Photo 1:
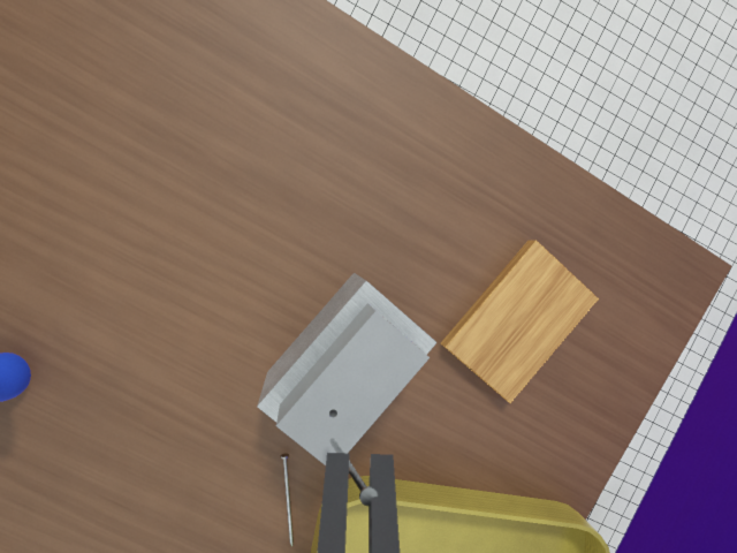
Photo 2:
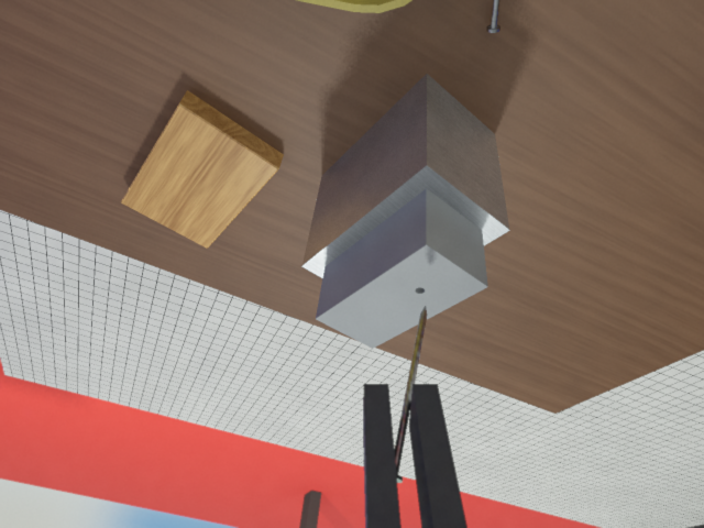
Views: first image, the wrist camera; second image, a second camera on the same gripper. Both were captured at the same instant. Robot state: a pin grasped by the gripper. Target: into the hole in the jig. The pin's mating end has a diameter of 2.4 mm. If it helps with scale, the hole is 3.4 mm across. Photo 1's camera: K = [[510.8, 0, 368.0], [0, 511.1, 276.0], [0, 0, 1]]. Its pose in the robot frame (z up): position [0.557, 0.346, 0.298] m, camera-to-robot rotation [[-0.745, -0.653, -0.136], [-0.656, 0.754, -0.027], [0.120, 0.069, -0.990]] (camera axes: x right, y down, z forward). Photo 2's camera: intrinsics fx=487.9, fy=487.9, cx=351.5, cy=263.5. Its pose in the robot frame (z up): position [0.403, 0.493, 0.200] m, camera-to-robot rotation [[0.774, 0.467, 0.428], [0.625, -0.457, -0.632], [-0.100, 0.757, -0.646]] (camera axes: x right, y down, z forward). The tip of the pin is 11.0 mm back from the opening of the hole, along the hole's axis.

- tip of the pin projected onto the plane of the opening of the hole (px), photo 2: [425, 280]
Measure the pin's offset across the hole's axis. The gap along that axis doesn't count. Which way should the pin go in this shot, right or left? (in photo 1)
It should go right.
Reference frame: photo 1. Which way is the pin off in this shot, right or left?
It's off to the left.
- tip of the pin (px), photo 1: [330, 438]
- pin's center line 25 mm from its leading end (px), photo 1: [344, 460]
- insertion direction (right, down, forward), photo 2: [0.10, -0.76, 0.65]
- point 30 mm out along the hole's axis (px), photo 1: [337, 441]
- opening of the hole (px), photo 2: [420, 290]
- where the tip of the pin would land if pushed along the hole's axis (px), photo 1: [329, 428]
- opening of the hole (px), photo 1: [333, 413]
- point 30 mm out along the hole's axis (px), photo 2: [419, 364]
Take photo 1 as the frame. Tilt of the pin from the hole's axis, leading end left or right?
left
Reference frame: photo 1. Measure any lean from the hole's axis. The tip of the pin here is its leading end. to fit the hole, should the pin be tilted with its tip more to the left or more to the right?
right
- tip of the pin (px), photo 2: [425, 305]
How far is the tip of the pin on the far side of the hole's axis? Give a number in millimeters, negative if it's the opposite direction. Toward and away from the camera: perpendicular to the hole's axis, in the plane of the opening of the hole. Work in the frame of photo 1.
6.0
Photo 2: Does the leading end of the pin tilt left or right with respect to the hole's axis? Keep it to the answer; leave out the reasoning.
right
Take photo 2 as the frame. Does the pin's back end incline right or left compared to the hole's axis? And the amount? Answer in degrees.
8.7° left
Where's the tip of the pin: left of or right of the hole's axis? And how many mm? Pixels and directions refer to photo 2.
1.9 mm right
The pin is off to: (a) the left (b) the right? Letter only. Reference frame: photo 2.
b
